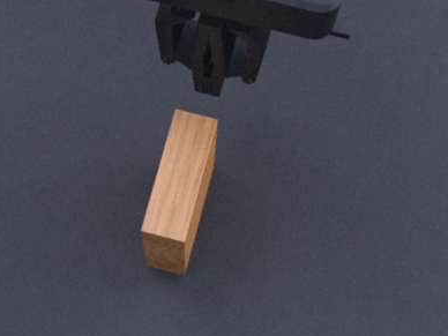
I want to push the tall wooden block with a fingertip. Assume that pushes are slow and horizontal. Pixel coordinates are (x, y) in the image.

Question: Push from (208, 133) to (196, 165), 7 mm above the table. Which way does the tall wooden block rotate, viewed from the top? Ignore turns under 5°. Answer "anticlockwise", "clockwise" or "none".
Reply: none
